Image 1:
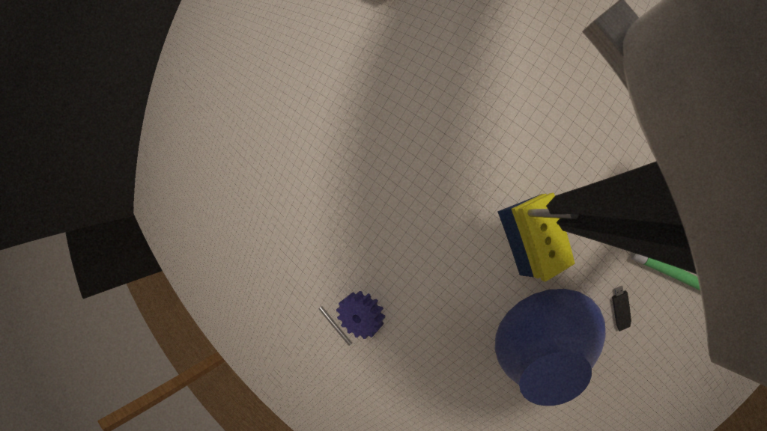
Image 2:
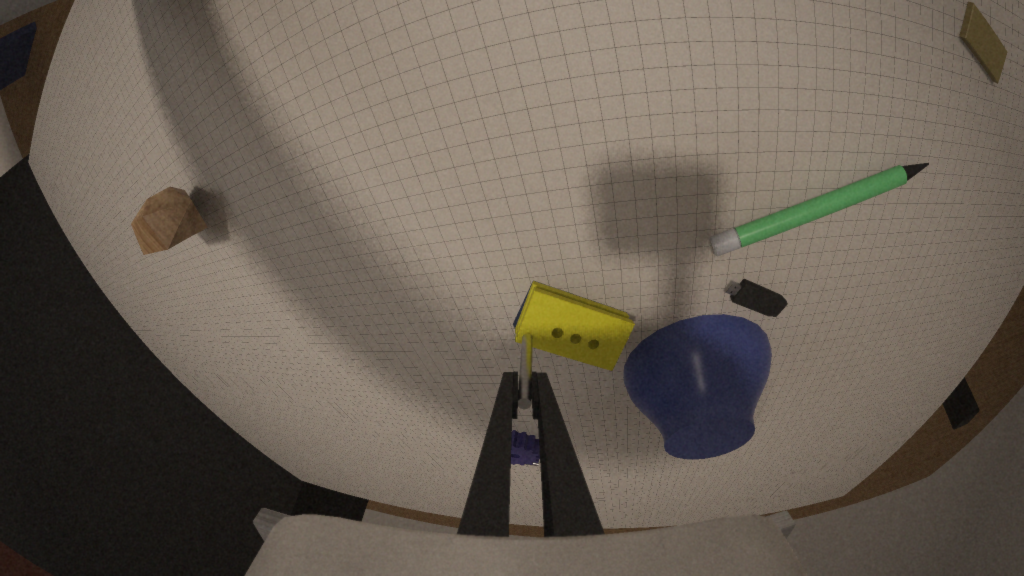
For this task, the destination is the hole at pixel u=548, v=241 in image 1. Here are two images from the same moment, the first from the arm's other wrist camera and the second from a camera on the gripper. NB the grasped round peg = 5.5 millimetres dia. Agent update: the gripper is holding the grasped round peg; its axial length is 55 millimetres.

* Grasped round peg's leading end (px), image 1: (531, 212)
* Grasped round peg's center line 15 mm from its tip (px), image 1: (540, 213)
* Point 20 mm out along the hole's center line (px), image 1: (564, 243)
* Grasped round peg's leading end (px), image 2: (527, 338)
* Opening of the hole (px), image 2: (575, 339)
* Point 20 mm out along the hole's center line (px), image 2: (581, 356)
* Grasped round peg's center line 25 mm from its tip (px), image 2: (526, 363)
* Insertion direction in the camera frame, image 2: [0.02, -0.29, 0.96]
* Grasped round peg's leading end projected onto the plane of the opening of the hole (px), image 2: (527, 337)
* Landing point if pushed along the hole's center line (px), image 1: (530, 212)
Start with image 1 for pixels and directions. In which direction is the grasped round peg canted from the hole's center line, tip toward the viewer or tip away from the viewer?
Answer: Away
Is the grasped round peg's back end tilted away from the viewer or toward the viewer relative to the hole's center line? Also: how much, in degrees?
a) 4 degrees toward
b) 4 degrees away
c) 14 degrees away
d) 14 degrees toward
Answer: a
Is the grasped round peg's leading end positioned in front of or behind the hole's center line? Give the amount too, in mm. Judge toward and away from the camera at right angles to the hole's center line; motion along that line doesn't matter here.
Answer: 17.9 mm in front
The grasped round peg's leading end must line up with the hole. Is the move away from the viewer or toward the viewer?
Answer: Away
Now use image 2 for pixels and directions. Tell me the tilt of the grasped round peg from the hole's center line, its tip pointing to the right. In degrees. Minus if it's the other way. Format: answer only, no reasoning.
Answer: 3
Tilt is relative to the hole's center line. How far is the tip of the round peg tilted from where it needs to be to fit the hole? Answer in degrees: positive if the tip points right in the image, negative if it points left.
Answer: +3°
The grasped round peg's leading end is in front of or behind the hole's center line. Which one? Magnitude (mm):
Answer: 6.7 mm in front
